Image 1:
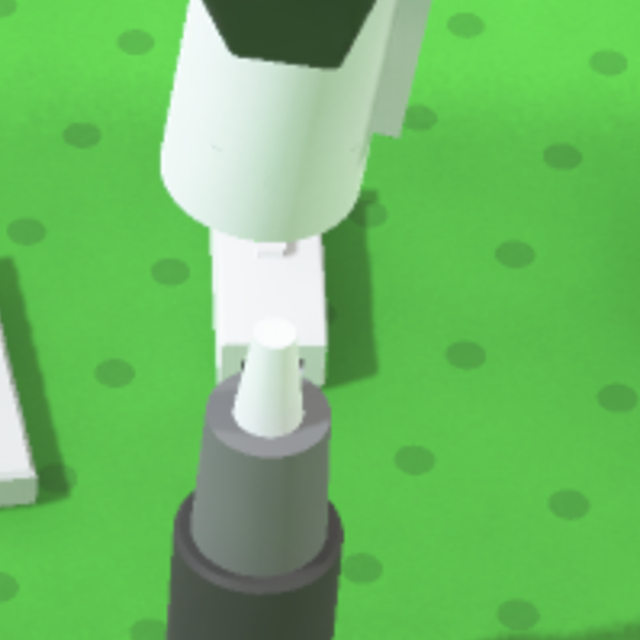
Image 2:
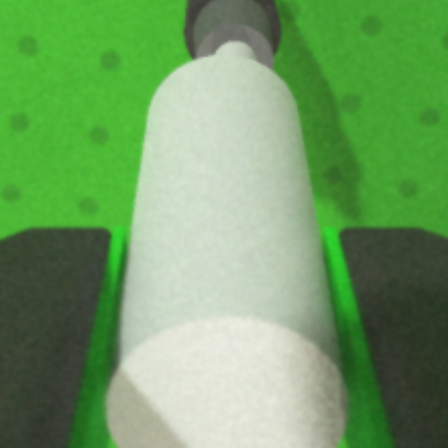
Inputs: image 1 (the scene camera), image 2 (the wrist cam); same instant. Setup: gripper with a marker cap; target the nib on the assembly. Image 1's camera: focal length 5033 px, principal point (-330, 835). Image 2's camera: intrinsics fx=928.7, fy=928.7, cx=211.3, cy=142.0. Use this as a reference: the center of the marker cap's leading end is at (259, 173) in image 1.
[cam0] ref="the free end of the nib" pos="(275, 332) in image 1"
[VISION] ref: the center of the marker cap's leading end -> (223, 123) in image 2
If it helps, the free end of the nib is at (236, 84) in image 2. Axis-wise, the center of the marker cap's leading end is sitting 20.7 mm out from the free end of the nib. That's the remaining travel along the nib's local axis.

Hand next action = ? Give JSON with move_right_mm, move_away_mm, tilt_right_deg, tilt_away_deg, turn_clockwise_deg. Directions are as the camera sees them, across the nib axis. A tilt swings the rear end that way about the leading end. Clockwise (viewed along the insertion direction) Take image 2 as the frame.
{"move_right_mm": 1.9, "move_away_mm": 2.4, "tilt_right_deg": 1, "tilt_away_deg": -5, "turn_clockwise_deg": 0}
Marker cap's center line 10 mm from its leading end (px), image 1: (277, 88)
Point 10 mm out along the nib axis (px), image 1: (281, 251)
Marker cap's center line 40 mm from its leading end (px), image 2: (226, 355)
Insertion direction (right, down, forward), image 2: [0.00, -0.38, 0.92]
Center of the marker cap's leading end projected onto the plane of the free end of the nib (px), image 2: (221, 68)
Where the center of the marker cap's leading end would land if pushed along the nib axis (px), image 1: (246, 344)
